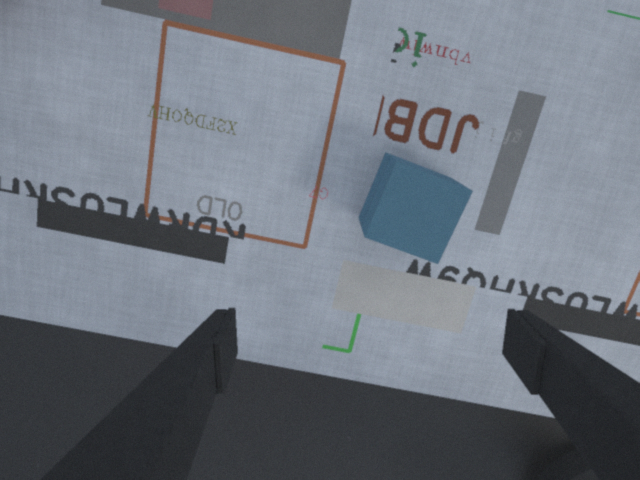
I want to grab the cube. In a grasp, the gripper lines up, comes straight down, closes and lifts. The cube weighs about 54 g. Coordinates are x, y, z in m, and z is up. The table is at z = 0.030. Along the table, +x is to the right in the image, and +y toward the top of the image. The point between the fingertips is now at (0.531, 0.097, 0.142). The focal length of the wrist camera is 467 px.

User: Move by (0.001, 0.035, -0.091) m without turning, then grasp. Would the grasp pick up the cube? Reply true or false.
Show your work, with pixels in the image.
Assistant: Open fingertips: (266, 182) and (446, 183)
Their height above the table: 0.021 m
Way in: a finger hits the cube at (455, 206).
Answer: false
